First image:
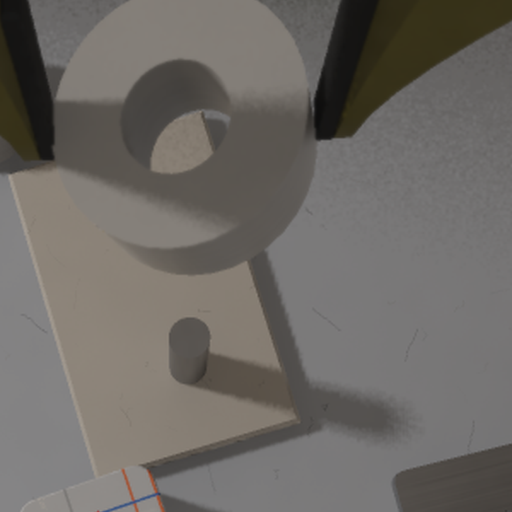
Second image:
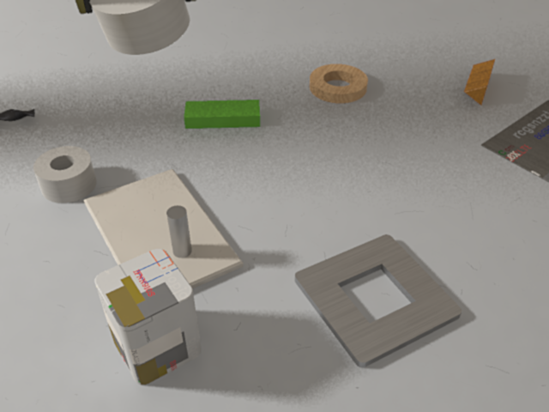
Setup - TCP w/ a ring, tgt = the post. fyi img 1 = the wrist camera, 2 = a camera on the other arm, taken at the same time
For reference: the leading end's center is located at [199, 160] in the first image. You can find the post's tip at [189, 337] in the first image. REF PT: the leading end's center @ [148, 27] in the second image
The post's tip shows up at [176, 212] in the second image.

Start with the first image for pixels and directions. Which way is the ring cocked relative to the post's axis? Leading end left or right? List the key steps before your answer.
Leading end at [199, 160]
10 mm back along its center line: [184, 134]
If it were straight, that would be at [200, 122]
The difference has a component of 15.6 px left
At about 8.37 px/mm, that's 15.6 / 8.37 = 1.9 mm
Its top leans asin(1.9 / 10) = 11° that way, so its leading end points right
So: right
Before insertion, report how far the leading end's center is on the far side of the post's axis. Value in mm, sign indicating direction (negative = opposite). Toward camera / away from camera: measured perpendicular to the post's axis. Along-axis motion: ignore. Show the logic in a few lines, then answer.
The first image: leading end at [199, 160], post at [189, 337]
The second image: leading end at [148, 27], post at [176, 212]
Let g be the gap along the axis, d the offset away from the first image's camera, and s the offset to the right in the first image
s ≈ 0.1 mm
In the first image it looks 22.7 mm out along the axis: 0.26 g + 0.96 d = 22.7
In the second image it looks 65.2 mm out along the axis: 0.73 g + 0.68 d - 0.01 s = 65.2
Solving: g = 90.0 mm, d = -0.7 mm
So: -0.7
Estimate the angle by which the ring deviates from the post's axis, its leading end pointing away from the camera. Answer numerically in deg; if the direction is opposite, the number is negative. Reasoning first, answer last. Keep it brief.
Leading end at [199, 160]
10 mm back along its center line: [184, 134]
If it were straight, that would be at [200, 122]
The difference has a component of 10.6 px closer to the camera
At about 8.03 px/mm, that's 10.6 / 8.03 = 1.3 mm
Its top leans asin(1.3 / 10) = 7° that way, so its leading end points farther from the camera
So: +7
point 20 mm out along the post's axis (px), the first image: [190, 310]
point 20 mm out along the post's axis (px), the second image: [171, 178]
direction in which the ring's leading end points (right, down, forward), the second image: [0.15, 0.60, 0.79]
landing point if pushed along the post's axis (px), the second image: [176, 213]
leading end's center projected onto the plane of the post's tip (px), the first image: [189, 342]
